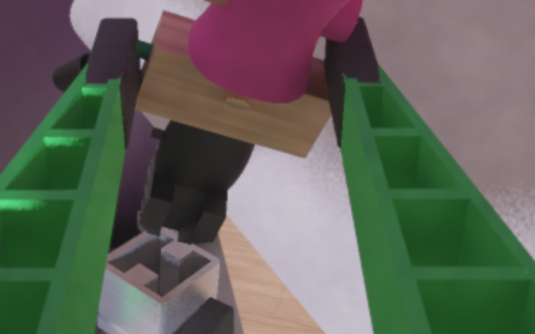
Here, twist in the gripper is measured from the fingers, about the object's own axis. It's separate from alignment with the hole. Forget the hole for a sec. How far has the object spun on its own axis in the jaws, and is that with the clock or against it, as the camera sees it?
3 degrees with the clock
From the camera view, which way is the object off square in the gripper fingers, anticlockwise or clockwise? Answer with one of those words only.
clockwise
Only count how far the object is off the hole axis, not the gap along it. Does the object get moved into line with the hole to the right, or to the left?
left
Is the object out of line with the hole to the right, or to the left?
right
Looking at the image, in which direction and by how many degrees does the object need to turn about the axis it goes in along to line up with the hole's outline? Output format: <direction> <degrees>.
clockwise 38
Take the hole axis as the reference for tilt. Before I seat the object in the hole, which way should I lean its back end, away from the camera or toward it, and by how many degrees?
Away from the camera, by 15 degrees.
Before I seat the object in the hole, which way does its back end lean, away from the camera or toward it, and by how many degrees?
Toward the camera, by 15 degrees.
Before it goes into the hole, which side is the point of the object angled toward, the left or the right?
It's angled toward the left.
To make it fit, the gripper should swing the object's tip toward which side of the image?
Right
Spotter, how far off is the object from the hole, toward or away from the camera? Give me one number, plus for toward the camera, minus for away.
+3 mm
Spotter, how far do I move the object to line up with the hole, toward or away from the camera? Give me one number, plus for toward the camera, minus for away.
-3 mm
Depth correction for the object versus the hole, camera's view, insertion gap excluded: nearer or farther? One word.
farther
